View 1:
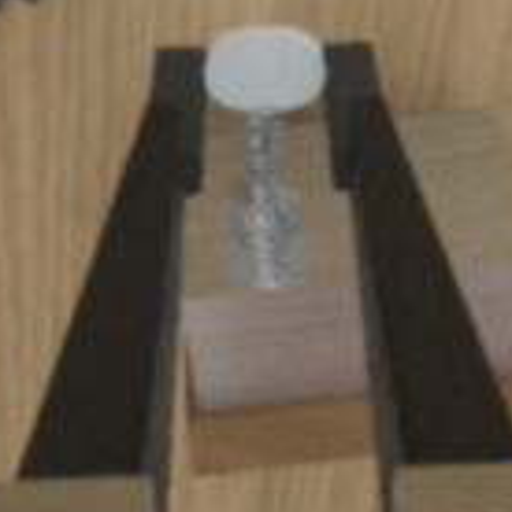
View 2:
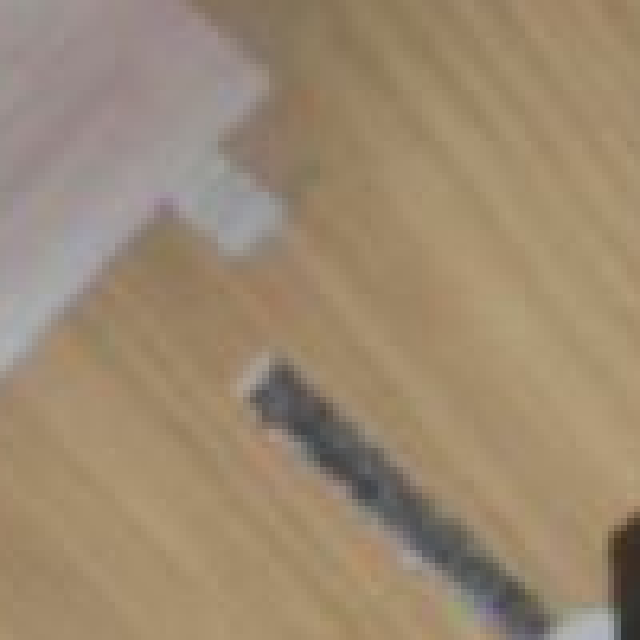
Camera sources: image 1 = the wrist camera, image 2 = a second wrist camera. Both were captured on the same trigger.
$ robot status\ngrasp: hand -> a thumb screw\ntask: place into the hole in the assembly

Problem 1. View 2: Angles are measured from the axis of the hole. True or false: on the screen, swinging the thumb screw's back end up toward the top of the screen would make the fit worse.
False
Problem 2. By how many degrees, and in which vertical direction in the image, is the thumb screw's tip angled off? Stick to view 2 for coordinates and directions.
4° up
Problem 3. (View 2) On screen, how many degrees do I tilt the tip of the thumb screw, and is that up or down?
4°, down
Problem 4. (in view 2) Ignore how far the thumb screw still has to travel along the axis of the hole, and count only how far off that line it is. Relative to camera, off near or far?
Near
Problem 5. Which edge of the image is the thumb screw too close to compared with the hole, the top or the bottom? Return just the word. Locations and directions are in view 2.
bottom
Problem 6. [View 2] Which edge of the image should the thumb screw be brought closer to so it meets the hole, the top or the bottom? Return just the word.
top
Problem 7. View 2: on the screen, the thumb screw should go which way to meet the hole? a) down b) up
b
